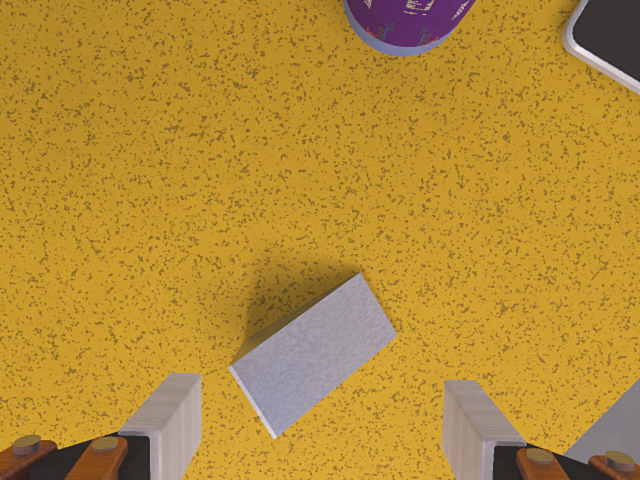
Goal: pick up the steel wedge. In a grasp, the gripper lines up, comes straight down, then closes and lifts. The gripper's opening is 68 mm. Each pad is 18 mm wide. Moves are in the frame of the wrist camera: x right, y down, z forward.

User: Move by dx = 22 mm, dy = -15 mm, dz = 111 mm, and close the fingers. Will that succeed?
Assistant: No
